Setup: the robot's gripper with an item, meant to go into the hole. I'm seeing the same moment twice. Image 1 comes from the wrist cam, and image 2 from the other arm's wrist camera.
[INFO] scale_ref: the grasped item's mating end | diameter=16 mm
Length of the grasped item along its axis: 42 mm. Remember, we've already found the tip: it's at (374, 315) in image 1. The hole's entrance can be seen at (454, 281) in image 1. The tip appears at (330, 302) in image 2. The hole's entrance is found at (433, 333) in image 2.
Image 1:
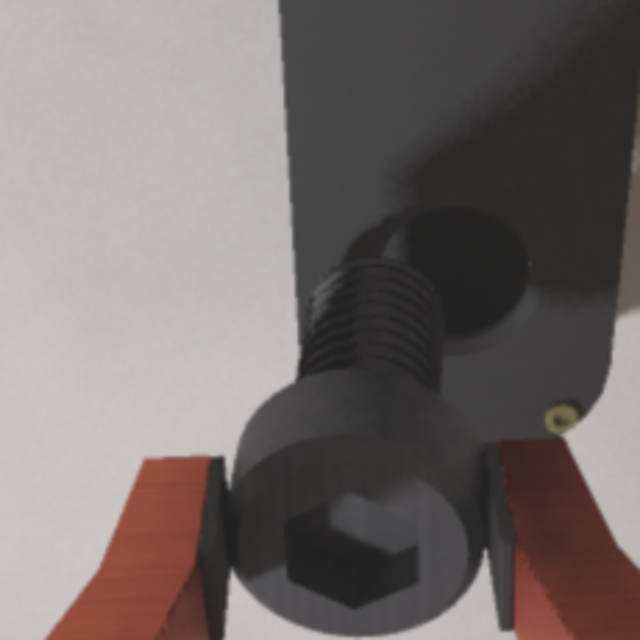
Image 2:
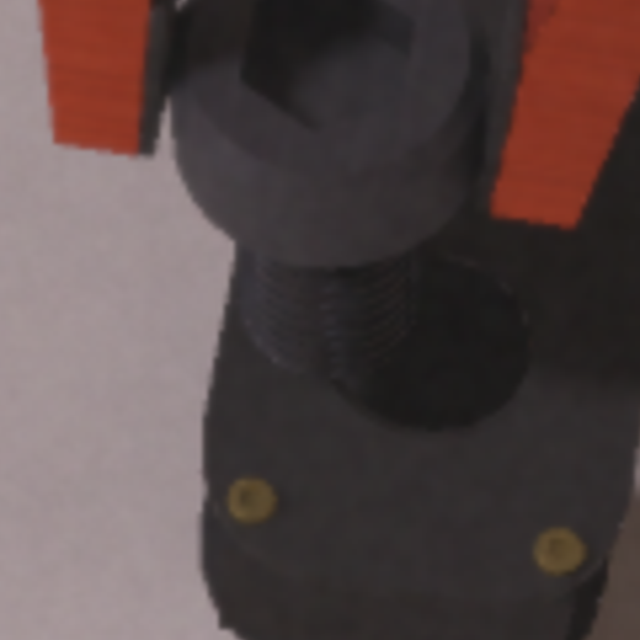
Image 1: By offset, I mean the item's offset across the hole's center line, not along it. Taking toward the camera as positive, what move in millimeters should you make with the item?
0.9 mm
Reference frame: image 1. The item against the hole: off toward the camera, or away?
away
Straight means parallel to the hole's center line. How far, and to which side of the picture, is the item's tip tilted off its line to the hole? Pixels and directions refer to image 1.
3° to the right
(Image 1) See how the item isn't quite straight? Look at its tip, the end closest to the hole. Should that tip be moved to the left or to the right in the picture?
Left
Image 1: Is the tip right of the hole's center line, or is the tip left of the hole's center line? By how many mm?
Left, 9.2 mm
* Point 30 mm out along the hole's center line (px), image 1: (464, 434)
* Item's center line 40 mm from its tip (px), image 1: (353, 540)
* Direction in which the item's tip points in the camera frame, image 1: [0.07, -0.67, 0.74]
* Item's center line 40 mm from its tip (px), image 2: (327, 62)
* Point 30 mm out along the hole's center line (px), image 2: (457, 167)
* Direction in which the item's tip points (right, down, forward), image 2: [0.03, 0.47, 0.88]
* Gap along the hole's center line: 5.2 mm
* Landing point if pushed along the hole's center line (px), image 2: (327, 328)
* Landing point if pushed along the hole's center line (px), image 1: (374, 291)
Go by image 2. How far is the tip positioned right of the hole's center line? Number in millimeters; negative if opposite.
-9.2
